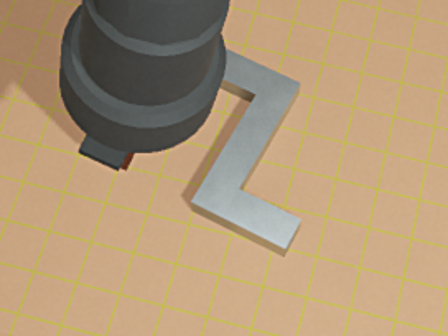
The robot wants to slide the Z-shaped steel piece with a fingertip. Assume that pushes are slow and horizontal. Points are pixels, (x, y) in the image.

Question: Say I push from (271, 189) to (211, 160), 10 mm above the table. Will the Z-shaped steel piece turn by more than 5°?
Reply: Yes.
